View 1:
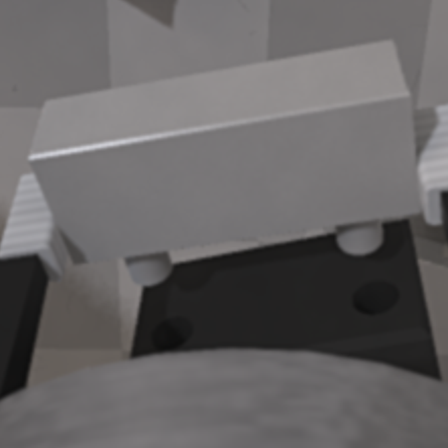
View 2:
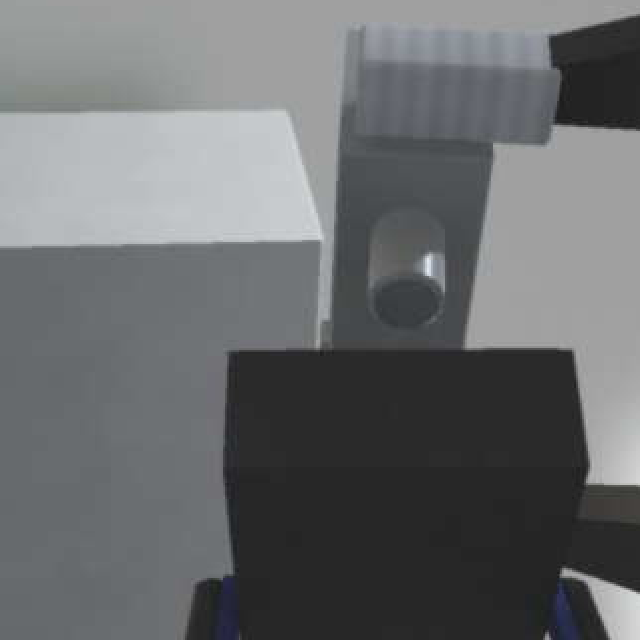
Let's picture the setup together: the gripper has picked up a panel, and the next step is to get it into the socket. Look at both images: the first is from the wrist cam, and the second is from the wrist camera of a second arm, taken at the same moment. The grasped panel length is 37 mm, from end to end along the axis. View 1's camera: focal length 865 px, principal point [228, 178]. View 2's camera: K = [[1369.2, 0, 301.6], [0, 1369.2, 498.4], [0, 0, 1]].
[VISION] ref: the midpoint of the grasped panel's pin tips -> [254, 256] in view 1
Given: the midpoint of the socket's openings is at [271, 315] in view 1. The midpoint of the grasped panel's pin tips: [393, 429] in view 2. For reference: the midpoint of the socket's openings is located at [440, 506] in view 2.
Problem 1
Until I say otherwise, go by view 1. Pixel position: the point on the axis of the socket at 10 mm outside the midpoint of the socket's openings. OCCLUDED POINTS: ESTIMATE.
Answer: [257, 278]

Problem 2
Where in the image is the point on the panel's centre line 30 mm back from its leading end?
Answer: [223, 131]

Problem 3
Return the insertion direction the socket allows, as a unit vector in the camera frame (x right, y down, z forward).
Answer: [0.28, 0.79, 0.55]

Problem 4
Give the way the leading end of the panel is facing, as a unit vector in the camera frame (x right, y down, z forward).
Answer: [0.20, 0.77, 0.61]

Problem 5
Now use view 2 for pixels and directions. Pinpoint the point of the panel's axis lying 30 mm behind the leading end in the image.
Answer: [397, 266]

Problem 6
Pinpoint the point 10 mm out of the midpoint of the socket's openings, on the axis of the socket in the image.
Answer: [436, 438]

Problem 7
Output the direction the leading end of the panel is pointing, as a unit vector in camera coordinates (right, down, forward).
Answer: [-0.06, 0.77, -0.64]

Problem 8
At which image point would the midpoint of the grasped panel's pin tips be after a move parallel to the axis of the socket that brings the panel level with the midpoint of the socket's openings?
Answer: [396, 504]

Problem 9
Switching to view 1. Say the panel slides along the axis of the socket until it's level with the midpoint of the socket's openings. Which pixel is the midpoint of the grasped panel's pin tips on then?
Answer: [269, 297]

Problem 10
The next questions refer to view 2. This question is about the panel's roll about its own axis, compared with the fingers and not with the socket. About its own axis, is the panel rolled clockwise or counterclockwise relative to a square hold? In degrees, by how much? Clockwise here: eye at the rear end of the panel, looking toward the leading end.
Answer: 0.0 degrees

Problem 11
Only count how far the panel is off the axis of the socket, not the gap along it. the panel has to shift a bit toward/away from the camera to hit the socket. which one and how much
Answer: away, 1 mm

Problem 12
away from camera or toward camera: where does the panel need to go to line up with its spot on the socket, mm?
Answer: away from camera, 1 mm

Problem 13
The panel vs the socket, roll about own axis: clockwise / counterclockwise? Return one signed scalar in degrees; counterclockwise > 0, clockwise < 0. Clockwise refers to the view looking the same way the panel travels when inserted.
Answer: 1.8

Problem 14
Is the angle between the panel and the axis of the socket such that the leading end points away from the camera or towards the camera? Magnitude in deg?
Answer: Towards, 5.0 degrees

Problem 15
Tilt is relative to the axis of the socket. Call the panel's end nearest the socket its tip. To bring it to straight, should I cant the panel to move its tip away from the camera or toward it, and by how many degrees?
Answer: Tip away from the camera, 5.0°

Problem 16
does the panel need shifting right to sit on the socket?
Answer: yes

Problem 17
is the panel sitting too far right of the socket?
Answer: no

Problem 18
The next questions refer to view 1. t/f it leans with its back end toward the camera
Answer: true
